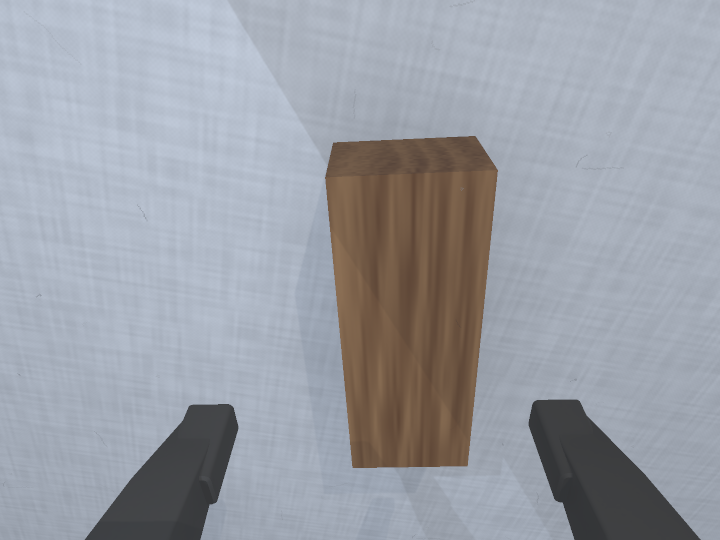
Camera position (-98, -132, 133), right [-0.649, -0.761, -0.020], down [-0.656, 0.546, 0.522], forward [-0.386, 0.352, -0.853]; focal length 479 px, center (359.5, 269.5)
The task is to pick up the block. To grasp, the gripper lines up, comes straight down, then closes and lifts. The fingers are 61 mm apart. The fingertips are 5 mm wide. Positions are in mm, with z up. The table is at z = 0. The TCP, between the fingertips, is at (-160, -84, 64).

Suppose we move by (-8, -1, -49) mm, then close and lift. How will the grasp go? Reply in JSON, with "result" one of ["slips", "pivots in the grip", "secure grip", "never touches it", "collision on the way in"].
{"result": "secure grip"}

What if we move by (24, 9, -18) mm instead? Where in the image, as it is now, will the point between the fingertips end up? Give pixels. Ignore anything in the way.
(281, 313)

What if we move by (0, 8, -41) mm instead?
(357, 315)

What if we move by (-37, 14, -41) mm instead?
(418, 395)
